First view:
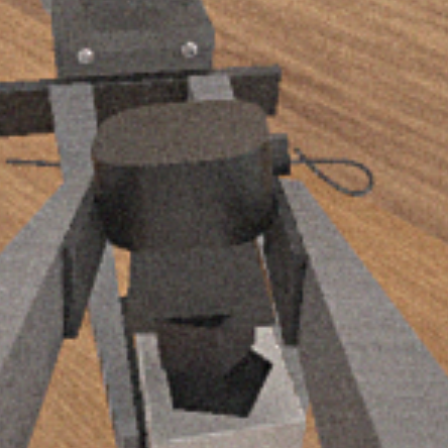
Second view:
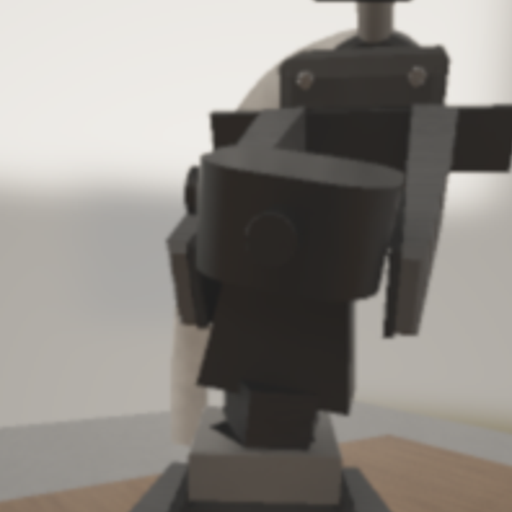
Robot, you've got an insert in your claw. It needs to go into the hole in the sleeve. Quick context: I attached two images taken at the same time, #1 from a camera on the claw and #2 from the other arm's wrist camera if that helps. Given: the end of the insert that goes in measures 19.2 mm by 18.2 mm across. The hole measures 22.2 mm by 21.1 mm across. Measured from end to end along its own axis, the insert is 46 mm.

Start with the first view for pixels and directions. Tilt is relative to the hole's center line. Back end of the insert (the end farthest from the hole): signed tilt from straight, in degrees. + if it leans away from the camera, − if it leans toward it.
10°

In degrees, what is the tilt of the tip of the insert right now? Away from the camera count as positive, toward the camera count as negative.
-10°

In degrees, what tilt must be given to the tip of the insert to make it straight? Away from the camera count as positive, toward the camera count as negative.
+10°

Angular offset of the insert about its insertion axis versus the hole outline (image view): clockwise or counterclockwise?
clockwise

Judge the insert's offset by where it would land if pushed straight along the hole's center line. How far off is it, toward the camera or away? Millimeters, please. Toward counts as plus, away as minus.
-4.1 mm

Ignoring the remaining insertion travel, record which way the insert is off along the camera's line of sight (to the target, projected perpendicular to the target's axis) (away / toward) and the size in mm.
Away, 4.1 mm

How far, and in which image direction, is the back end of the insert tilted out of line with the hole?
7° to the left

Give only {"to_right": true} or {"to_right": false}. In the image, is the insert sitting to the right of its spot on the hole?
{"to_right": false}
